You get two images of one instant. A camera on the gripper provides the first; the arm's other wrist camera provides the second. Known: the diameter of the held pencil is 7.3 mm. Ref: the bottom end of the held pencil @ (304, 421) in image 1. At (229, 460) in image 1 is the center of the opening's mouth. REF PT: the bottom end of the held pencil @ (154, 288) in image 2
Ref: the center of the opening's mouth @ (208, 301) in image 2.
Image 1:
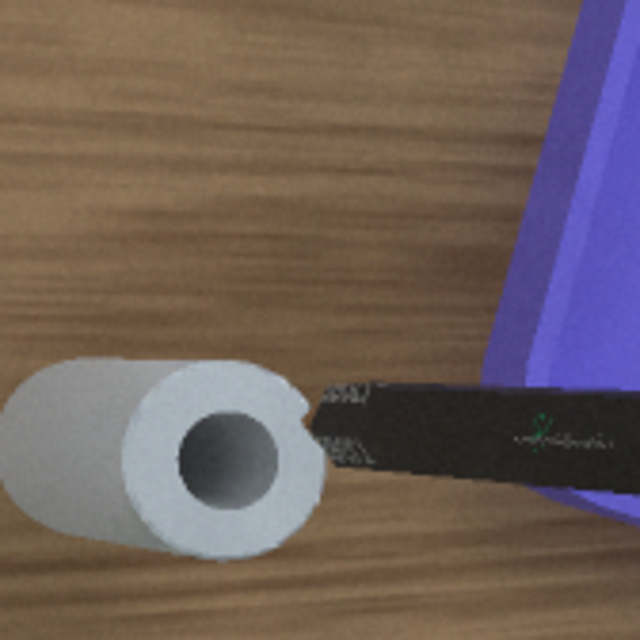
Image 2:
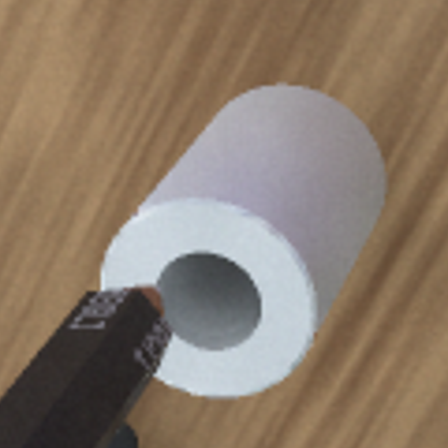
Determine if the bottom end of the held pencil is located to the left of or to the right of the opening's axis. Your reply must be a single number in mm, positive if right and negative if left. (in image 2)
-1.2
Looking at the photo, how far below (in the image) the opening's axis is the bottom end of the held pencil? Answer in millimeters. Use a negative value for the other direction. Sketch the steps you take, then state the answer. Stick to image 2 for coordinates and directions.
Leading end at (154, 288), opening at (208, 301)
Gap along the axis ≈ 9.2 mm
Pushed straight in, it lands at (182, 250)
Its miss has a component of 52.8 px toward the top of the picture
Scale that way ≈ 12.22 px/mm
Offset = 52.8 / 12.22 = 4.3 mm
Final answer: -4.3
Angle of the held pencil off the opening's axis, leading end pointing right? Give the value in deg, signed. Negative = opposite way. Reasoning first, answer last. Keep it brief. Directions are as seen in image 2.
Leading end at (154, 288)
20 mm back along its center line: (85, 382)
If it were straight, that would be at (83, 384)
The difference has a component of 2.8 px right
At about 14.96 px/mm, that's 2.8 / 14.96 = 0.2 mm
Its back end leans asin(0.2 / 20) = 1° that way, so its leading end points left
Final answer: -1
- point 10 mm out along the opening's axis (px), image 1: (274, 465)
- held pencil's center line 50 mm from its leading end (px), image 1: (604, 440)
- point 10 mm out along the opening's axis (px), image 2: (179, 345)
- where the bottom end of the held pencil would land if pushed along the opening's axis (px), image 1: (262, 418)
